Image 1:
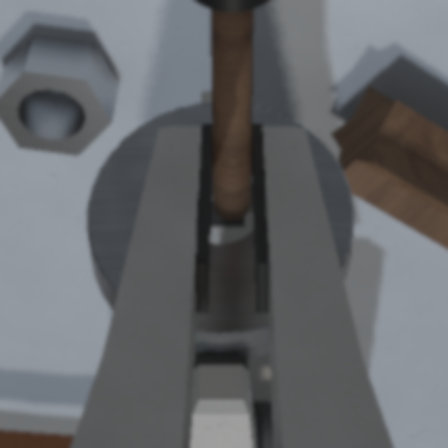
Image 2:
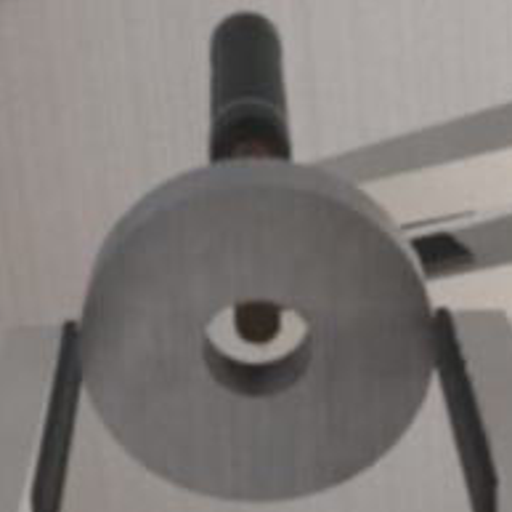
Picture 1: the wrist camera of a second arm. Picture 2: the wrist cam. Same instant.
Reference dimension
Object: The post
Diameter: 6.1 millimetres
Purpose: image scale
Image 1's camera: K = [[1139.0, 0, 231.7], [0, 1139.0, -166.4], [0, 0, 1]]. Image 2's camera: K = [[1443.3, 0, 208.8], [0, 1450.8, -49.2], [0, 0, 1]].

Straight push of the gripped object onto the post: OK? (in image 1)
Yes. It's lined up and straight, so push it straight on.
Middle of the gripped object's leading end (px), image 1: (220,207)
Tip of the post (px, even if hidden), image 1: (232,206)
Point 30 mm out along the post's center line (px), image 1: (232,304)
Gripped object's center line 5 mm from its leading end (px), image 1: (220,224)
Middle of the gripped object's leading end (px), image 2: (255,315)
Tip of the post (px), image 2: (257,326)
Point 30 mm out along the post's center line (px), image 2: (264,473)
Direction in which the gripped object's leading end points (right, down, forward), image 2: [0.01, -0.28, 0.96]
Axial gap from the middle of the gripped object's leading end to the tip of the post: 0.5 mm
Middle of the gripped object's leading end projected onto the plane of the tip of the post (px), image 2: (255,313)
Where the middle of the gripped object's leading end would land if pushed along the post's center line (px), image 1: (220,205)
